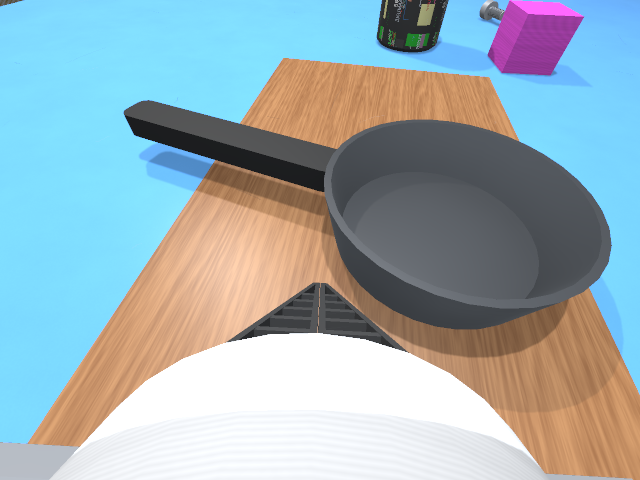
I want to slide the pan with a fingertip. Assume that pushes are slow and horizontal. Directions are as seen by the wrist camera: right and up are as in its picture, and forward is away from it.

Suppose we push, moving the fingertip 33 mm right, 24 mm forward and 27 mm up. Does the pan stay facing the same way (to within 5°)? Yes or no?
Yes

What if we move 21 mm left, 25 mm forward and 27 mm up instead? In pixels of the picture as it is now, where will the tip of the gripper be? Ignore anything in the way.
(277, 238)

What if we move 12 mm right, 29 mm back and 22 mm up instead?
(358, 251)

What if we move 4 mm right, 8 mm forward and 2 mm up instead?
(328, 293)

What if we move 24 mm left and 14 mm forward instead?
(267, 297)

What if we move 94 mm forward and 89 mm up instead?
(319, 153)
